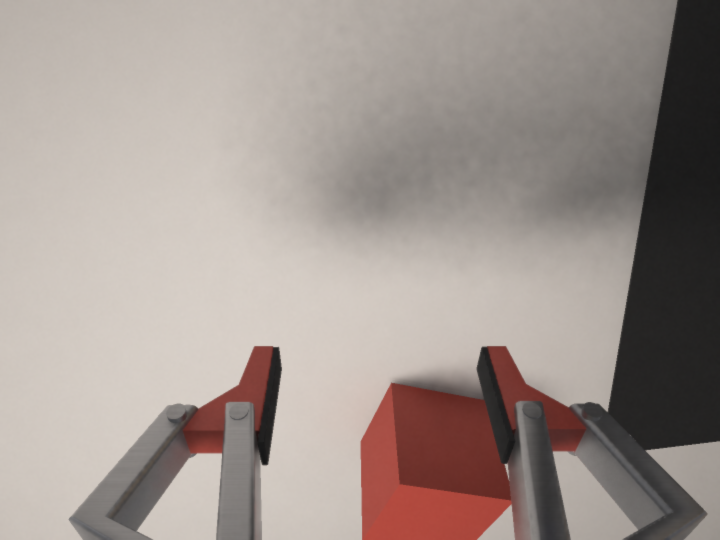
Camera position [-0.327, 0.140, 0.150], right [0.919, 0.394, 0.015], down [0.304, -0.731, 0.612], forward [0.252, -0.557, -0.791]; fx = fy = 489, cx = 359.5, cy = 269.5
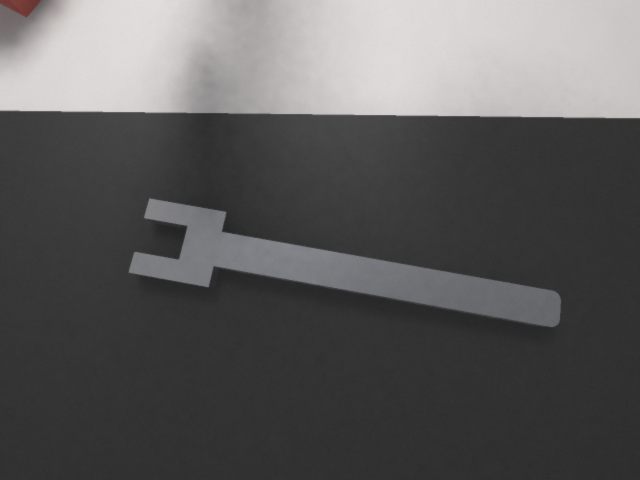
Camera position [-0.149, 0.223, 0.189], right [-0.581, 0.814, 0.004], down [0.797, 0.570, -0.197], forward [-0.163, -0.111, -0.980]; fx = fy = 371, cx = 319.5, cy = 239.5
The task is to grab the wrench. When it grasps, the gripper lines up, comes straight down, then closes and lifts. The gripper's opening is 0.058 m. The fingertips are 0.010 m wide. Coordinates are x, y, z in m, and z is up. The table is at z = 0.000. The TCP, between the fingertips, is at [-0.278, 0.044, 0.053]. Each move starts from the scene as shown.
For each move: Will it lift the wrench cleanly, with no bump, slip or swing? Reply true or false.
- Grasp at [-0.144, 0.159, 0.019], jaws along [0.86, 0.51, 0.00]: false
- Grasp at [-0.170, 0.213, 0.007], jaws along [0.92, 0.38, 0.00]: true
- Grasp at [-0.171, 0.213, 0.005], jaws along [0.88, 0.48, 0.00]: true
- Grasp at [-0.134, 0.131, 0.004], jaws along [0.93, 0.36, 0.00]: false
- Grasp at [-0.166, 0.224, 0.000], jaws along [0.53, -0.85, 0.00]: false
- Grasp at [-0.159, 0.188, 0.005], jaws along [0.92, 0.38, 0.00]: true
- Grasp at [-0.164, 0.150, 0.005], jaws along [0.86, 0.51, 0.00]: false
